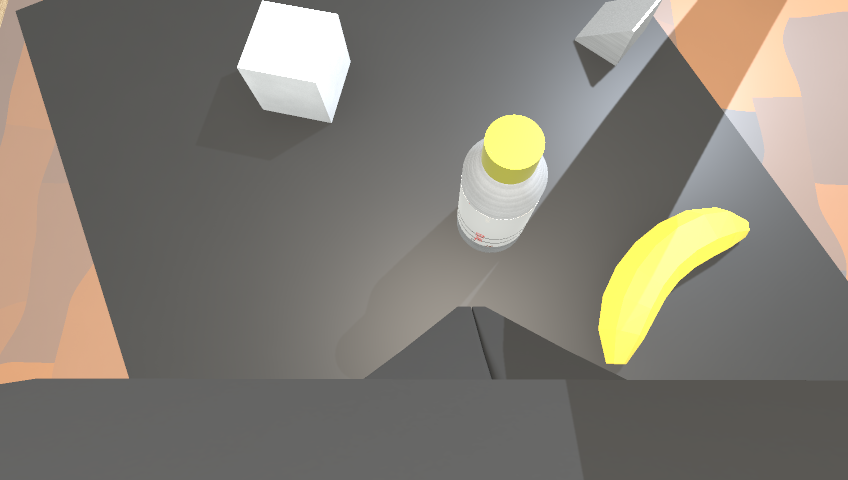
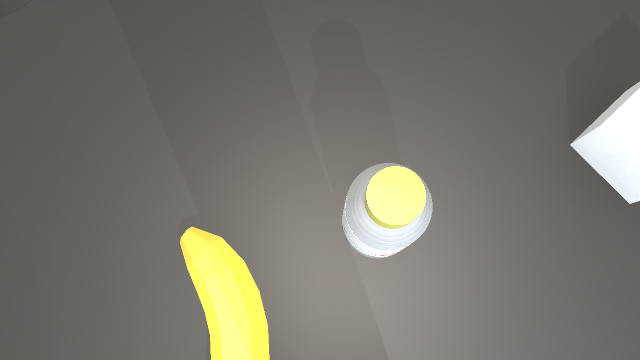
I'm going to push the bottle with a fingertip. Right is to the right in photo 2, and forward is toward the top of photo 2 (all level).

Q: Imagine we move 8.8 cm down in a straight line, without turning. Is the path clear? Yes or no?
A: Yes
